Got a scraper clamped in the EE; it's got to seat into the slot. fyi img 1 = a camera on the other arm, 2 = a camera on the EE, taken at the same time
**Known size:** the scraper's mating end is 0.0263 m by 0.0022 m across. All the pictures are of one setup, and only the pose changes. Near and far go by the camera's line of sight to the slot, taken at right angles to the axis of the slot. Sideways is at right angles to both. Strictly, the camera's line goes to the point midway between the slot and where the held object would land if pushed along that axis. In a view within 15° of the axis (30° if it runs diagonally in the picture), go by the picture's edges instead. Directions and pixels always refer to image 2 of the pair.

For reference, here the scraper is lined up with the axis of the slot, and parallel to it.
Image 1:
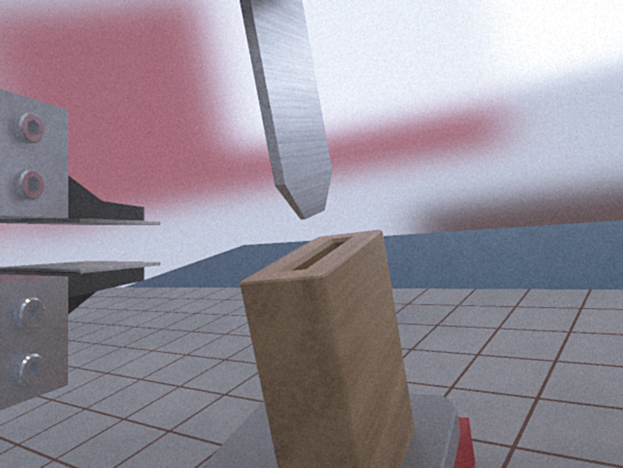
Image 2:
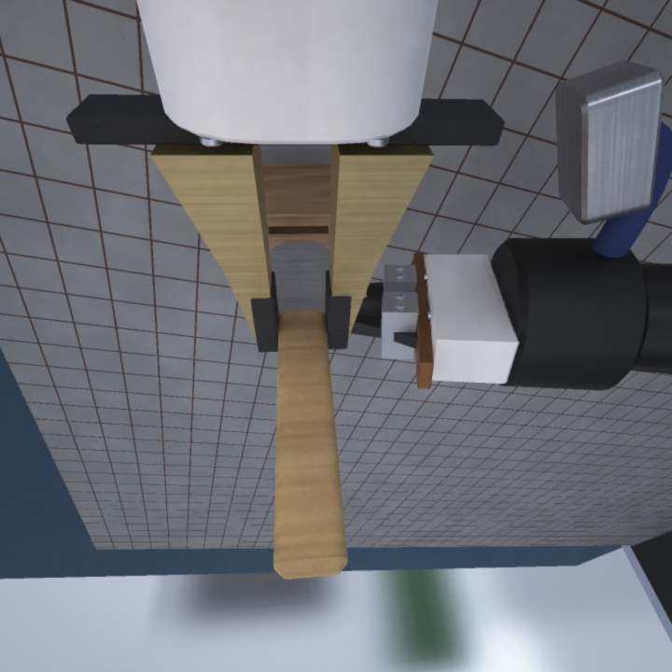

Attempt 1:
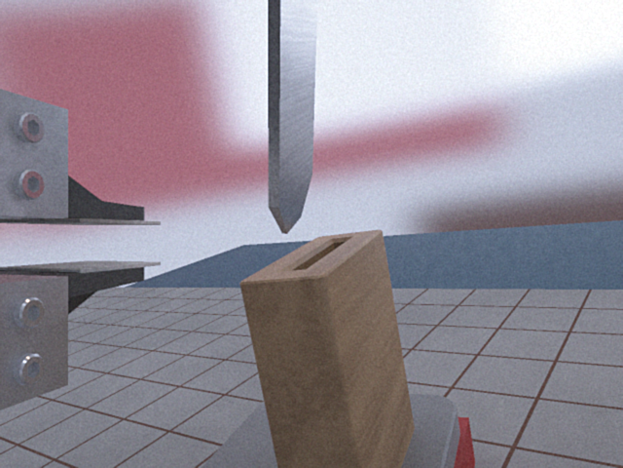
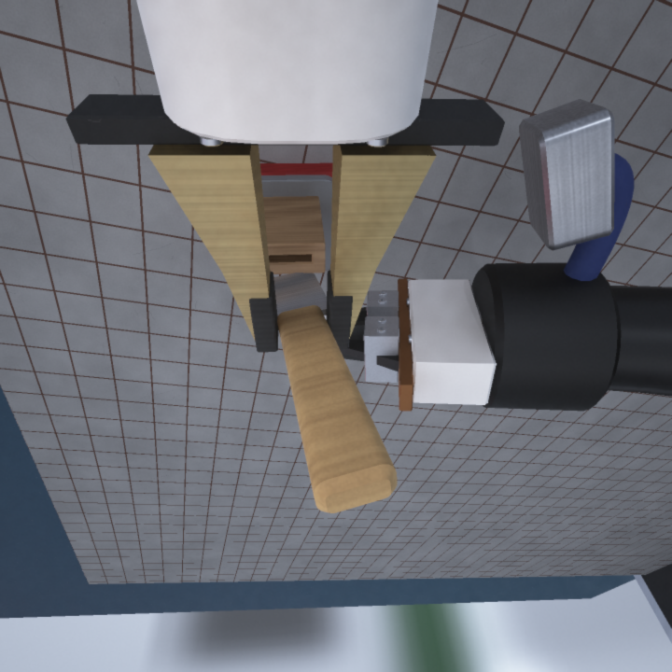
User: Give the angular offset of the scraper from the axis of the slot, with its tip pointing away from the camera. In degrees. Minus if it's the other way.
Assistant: 16

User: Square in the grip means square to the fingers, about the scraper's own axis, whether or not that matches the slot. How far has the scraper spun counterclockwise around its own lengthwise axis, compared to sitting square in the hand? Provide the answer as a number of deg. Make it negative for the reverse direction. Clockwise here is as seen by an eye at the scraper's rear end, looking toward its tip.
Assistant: 9

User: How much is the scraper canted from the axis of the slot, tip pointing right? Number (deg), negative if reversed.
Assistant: -6

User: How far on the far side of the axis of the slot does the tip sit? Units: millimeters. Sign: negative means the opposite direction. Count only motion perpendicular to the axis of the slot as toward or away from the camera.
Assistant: 5

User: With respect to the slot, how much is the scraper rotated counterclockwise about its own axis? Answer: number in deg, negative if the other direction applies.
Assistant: 7
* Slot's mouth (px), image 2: (283, 259)
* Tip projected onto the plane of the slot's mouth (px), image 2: (285, 268)
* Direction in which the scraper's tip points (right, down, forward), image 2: [-0.22, -0.45, 0.87]

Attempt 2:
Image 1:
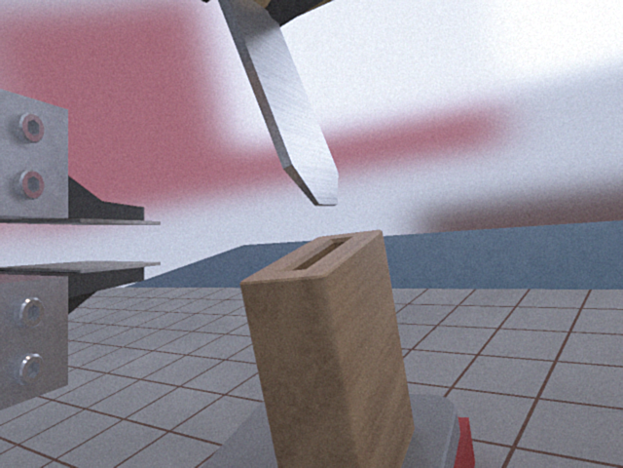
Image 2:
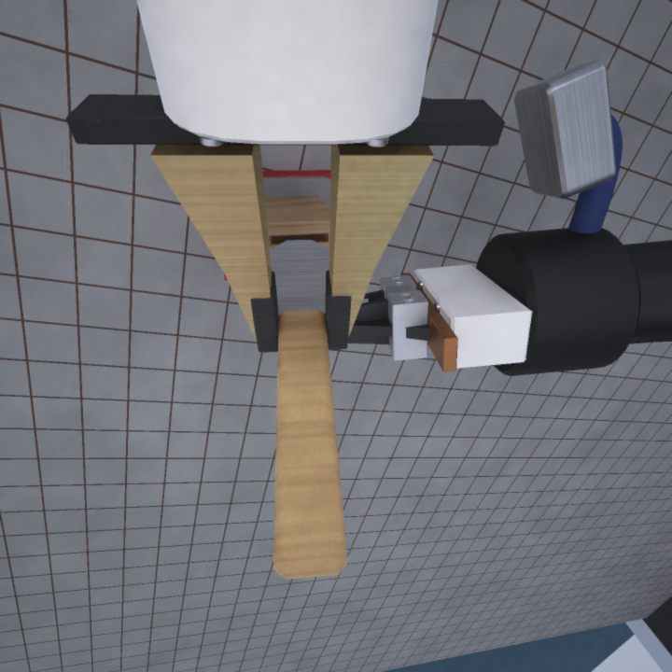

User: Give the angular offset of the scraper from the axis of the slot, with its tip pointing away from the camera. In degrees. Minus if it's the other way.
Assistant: -10

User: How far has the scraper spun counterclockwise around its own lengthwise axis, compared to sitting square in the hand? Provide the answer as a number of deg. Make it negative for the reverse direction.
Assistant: 0

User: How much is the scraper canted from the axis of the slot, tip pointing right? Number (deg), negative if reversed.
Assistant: 14

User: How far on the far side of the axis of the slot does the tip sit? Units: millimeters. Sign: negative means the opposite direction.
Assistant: -3

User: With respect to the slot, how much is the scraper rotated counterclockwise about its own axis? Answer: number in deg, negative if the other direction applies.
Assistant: 2
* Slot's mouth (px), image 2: (300, 239)
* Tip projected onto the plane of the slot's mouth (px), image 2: (296, 234)
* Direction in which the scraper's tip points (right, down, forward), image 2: [-0.08, -0.73, 0.68]

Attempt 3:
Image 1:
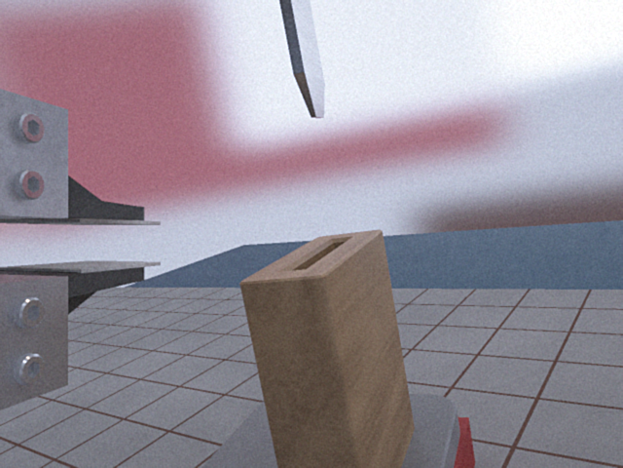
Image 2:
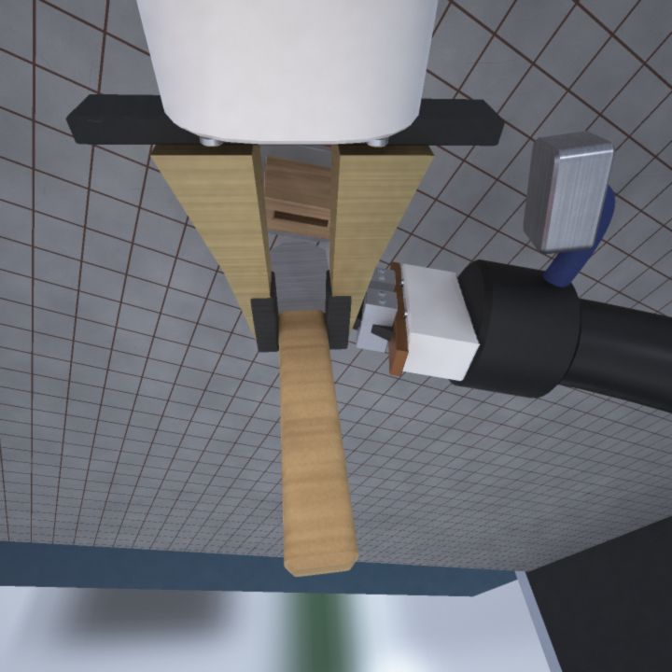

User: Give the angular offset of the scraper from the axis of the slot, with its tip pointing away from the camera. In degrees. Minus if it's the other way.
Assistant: 0

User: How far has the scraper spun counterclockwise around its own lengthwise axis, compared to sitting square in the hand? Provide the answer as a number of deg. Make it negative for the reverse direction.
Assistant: 0

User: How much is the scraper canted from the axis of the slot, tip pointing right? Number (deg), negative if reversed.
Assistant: -2

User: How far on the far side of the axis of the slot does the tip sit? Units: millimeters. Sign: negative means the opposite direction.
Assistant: -4

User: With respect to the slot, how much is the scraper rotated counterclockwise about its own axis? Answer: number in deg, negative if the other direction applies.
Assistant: 12
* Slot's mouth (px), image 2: (301, 220)
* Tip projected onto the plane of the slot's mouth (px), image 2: (294, 213)
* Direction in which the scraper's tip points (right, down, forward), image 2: [-0.12, -0.71, 0.69]
